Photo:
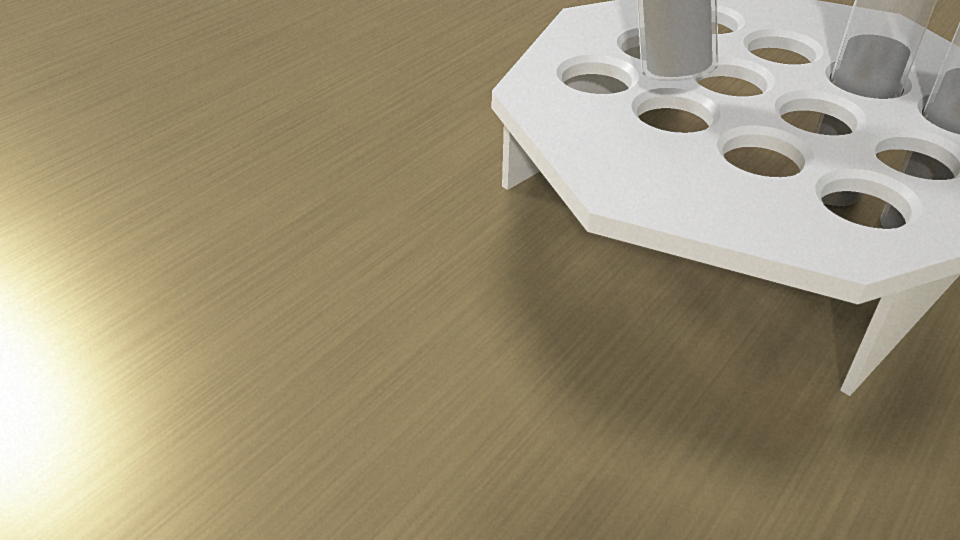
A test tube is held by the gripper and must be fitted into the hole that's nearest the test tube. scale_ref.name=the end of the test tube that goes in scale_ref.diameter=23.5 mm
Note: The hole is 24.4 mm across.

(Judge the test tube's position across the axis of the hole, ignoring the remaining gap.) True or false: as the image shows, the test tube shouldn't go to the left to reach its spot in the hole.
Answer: True
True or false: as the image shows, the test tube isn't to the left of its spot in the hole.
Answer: False
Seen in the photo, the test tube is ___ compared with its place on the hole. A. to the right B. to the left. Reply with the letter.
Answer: B
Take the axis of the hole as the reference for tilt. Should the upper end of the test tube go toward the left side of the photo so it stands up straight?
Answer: No
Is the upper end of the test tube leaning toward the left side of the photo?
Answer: Yes
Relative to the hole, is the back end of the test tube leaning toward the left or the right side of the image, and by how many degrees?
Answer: Toward the left side, 12 degrees
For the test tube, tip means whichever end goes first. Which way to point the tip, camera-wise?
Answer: Away from the camera.
